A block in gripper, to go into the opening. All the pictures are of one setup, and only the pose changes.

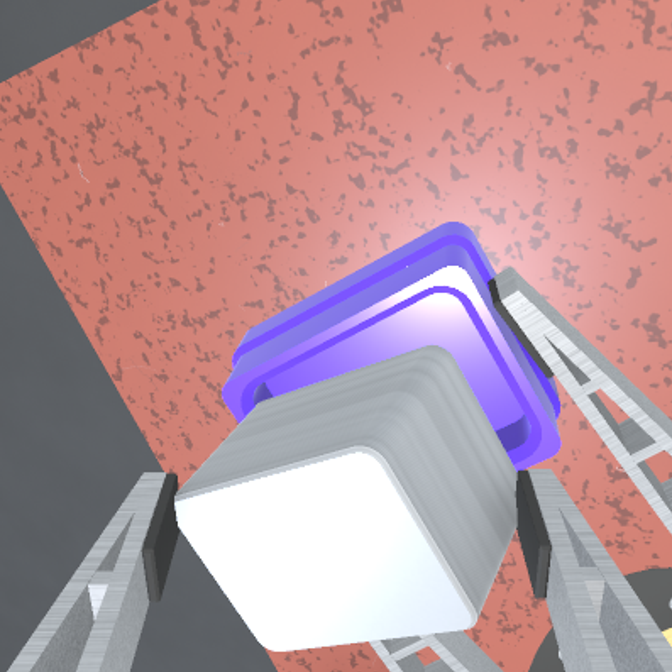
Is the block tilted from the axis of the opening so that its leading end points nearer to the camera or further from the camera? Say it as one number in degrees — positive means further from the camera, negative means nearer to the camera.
-11
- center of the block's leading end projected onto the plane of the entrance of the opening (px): (391, 419)
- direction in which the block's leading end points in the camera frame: [0.40, -0.50, 0.76]
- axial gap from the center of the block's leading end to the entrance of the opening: 13.0 mm

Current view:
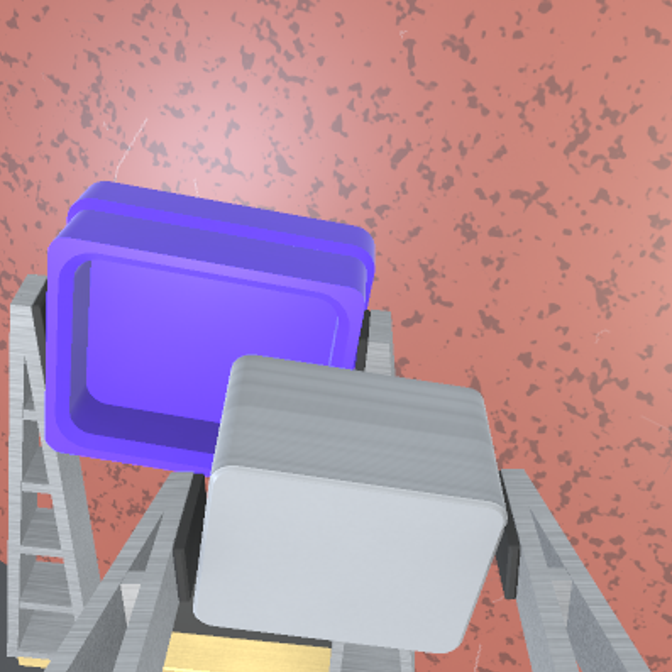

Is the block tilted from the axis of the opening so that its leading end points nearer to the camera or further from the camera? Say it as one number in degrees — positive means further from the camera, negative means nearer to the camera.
-4

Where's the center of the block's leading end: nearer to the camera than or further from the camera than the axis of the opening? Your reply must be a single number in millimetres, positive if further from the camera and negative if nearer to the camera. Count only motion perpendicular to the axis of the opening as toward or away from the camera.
7.3
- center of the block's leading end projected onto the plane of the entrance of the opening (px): (345, 439)
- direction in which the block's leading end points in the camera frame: [0.00, -0.56, 0.83]
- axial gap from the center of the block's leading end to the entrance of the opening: 2.3 mm

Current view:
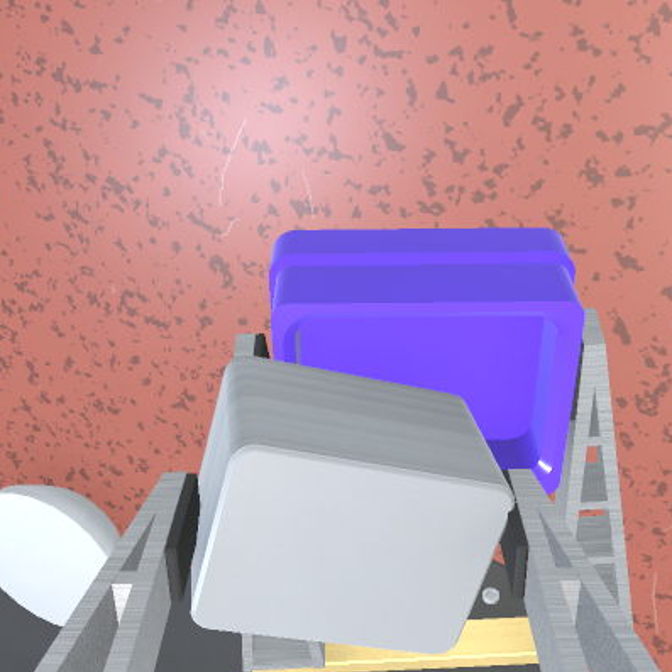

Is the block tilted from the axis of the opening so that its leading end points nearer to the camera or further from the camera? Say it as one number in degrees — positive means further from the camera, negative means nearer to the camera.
7

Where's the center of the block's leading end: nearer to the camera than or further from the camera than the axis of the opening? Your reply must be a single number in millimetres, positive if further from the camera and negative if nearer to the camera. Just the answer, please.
6.8
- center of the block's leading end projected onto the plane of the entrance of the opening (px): (329, 439)
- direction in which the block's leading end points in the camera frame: [-0.14, -0.45, 0.88]
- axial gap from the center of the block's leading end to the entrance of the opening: 4.6 mm

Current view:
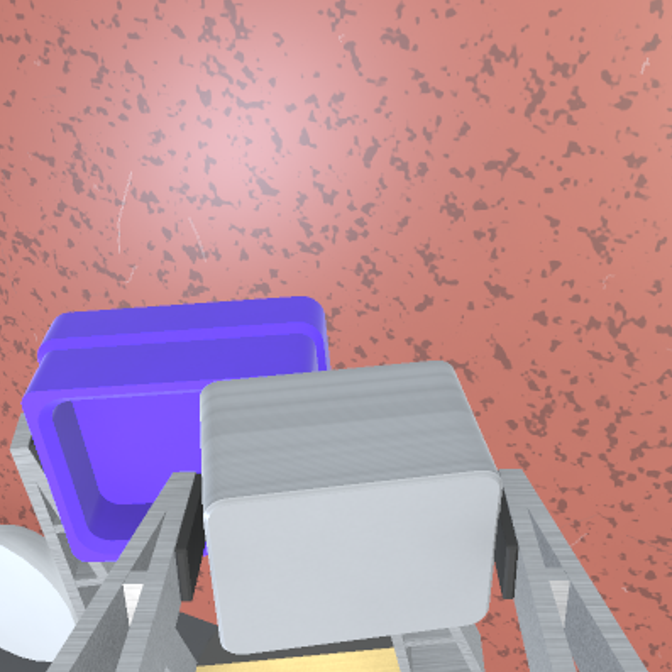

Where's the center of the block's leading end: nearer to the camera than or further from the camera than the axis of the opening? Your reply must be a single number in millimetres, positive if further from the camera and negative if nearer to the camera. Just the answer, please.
-15.9
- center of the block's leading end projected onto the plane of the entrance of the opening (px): (331, 427)
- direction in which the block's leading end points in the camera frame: [-0.15, -0.57, 0.81]
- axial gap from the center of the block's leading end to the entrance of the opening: 5.4 mm
